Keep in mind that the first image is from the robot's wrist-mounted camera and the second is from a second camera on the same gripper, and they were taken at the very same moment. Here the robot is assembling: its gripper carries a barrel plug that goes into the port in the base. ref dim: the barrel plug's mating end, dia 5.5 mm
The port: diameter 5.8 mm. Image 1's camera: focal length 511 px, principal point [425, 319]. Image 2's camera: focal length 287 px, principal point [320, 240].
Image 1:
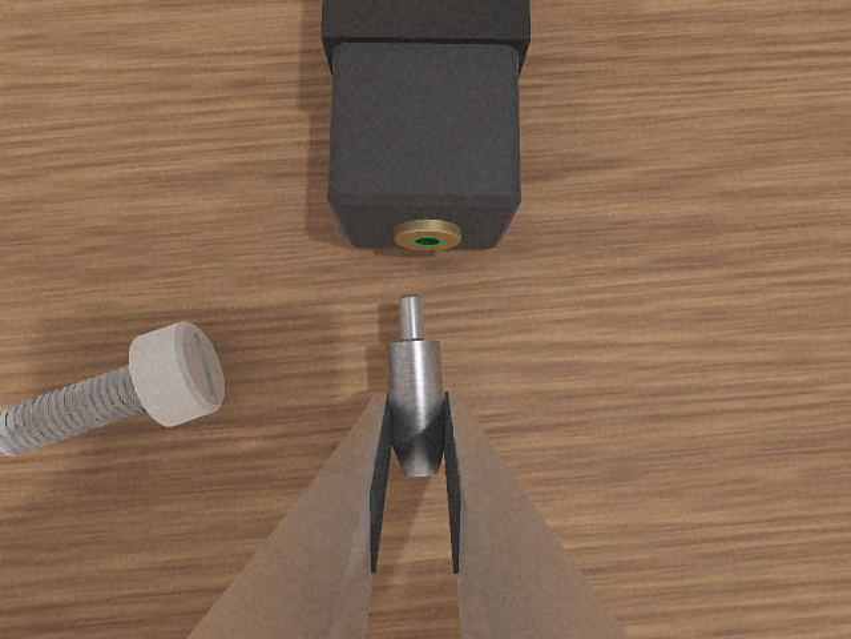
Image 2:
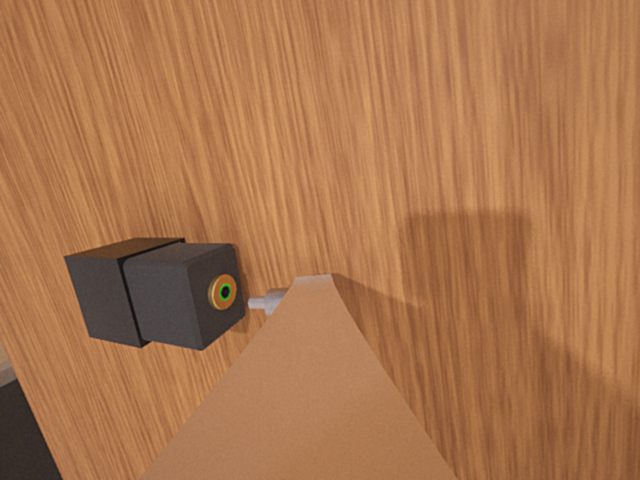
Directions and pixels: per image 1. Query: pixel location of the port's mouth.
[427, 241]
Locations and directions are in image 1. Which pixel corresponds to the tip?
[410, 295]
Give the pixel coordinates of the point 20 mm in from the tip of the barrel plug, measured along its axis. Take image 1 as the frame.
[415, 382]
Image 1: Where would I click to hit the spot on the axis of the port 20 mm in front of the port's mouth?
[426, 325]
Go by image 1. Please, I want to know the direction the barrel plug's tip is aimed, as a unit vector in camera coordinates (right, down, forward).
[-0.06, -0.99, 0.11]
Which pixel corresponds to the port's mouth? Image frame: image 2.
[225, 291]
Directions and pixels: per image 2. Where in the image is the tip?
[250, 302]
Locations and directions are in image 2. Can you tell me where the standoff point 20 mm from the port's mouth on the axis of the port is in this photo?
[262, 295]
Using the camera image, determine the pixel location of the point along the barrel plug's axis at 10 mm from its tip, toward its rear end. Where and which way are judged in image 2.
[269, 302]
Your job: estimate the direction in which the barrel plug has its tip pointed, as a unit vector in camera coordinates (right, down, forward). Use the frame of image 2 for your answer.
[-0.93, 0.08, 0.37]
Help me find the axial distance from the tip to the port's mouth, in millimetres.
13.0 mm
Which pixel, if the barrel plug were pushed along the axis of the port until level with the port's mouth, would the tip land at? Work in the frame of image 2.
[226, 300]
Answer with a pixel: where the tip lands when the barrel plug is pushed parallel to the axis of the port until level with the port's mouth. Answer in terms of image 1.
[410, 241]
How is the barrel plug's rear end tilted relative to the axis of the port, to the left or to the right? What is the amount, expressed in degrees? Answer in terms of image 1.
right, 4.3°
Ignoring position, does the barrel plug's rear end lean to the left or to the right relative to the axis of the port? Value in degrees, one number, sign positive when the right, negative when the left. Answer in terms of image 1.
4.3
